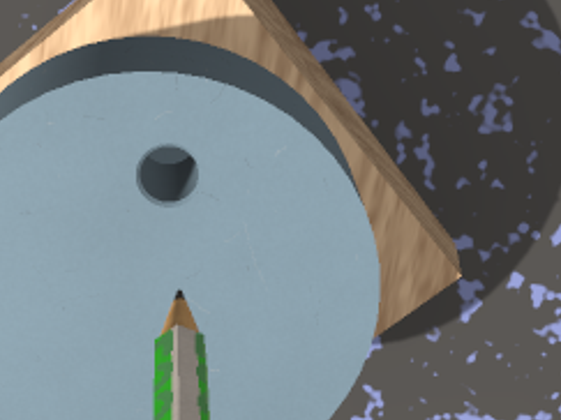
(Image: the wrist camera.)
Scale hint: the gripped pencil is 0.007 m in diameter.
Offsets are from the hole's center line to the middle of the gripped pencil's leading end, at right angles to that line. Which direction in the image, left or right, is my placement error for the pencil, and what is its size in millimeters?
Right, 1 mm
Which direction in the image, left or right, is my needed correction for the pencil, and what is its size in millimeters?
Left, 1 mm
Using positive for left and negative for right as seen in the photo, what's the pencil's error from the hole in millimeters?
-1 mm
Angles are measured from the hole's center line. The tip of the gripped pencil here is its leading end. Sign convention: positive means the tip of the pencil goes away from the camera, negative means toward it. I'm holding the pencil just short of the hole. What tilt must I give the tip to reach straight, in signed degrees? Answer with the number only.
4
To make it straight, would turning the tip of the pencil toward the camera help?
No
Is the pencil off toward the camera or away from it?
away
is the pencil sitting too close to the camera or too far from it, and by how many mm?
too far from the camera, 1 mm
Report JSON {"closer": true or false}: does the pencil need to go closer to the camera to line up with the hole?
{"closer": true}
